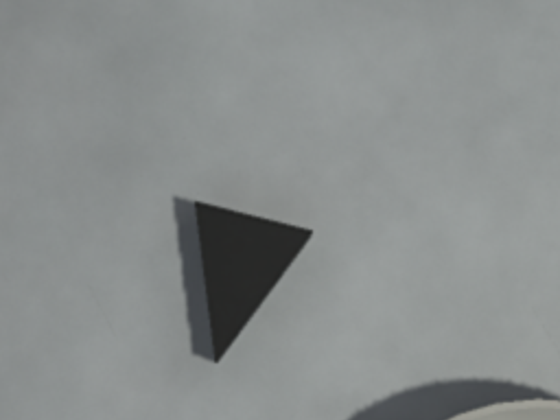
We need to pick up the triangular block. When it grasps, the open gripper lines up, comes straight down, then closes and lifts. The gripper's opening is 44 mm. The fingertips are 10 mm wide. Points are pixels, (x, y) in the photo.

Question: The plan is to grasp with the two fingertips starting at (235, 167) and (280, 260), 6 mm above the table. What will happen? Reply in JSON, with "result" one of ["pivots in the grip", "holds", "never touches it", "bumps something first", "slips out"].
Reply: {"result": "bumps something first"}
